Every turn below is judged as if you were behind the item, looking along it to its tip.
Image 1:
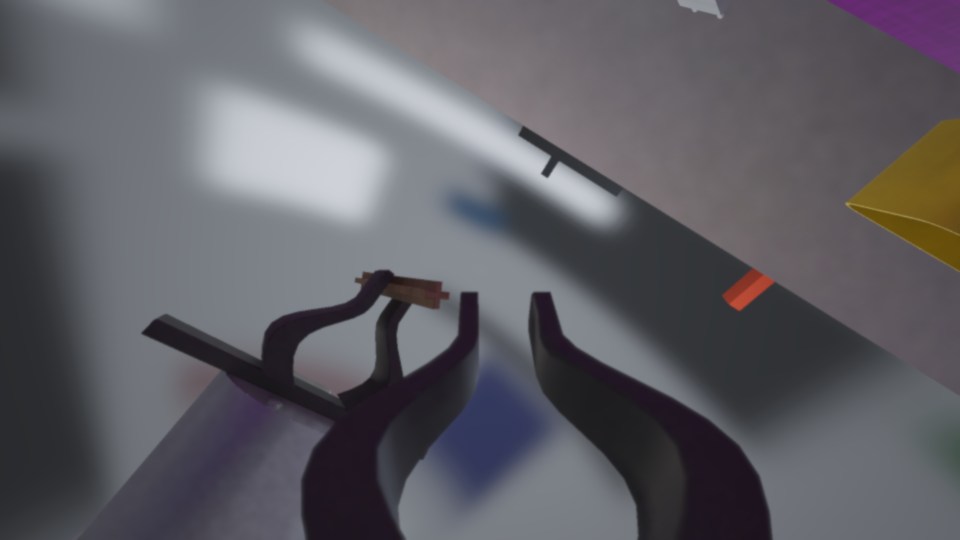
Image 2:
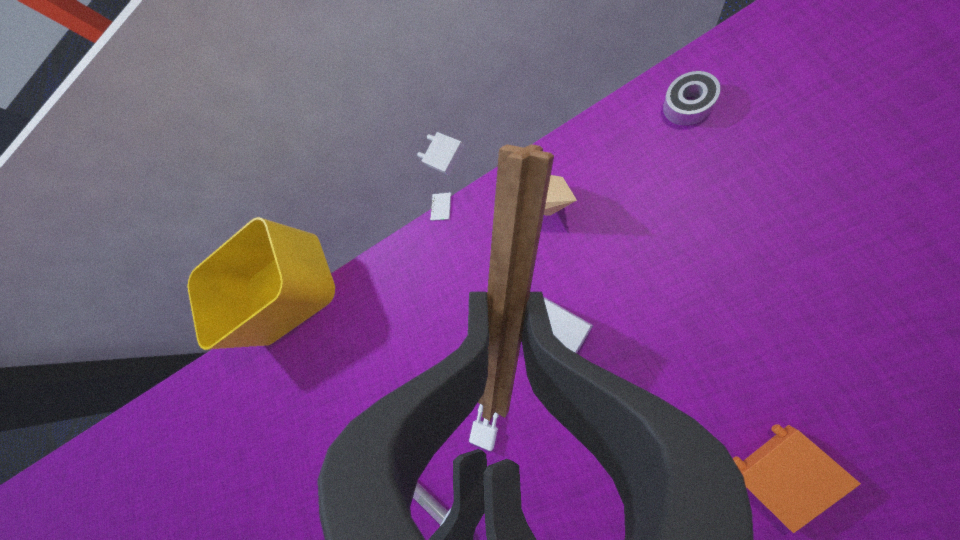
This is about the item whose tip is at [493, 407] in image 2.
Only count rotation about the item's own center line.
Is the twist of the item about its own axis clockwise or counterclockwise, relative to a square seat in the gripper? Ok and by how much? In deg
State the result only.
Clockwise, 31 degrees

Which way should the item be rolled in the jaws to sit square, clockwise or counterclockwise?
Counterclockwise
